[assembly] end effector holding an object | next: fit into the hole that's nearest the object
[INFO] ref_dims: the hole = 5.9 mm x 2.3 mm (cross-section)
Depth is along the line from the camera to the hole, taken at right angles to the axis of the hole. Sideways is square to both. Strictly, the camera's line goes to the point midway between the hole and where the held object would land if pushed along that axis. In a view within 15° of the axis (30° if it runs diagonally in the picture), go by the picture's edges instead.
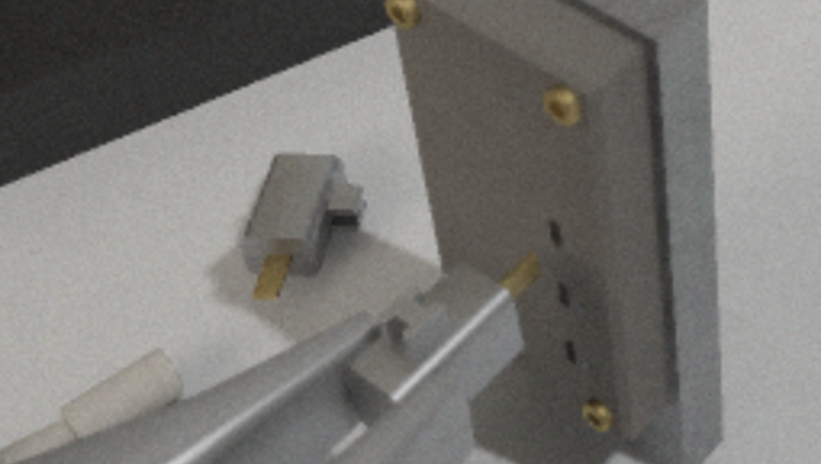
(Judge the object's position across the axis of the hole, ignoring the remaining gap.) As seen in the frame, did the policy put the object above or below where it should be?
Below
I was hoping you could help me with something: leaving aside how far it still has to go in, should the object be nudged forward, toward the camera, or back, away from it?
forward
